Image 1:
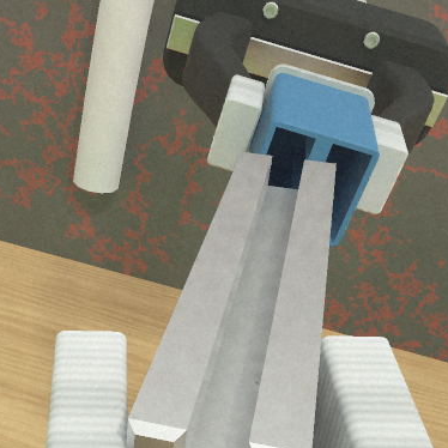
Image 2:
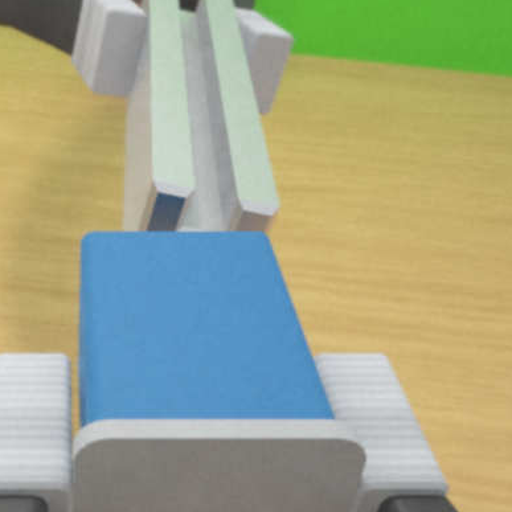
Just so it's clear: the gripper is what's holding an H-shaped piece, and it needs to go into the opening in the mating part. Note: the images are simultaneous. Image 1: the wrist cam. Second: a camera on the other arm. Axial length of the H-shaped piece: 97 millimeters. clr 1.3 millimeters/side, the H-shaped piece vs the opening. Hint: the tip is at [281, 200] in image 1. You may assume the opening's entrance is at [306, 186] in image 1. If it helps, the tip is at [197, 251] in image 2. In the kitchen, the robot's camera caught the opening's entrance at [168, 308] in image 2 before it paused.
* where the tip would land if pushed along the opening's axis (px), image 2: [209, 303]
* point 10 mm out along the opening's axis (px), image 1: [306, 204]
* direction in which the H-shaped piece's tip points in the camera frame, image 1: [0.26, -0.52, 0.82]
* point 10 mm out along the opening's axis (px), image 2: [161, 269]
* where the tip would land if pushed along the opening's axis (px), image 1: [282, 176]
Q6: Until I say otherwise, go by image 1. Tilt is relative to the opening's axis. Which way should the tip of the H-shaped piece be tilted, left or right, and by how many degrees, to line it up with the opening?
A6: Left, 3 degrees
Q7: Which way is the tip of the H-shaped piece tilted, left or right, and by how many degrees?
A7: Right, 3 degrees
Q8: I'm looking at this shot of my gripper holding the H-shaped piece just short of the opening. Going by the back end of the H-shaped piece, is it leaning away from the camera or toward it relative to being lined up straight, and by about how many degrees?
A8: Toward the camera, 3°
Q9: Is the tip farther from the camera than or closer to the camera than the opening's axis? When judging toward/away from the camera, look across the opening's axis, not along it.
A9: closer
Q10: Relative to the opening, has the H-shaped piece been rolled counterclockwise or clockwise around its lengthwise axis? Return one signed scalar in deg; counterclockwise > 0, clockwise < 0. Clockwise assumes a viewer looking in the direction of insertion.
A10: 11
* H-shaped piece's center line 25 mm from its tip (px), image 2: [190, 171]
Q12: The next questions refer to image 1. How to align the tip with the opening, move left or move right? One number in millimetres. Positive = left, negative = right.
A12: -5.2
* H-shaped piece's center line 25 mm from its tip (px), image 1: [269, 247]
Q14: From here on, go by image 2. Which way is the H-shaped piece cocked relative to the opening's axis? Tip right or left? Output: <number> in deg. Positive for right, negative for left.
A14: -5
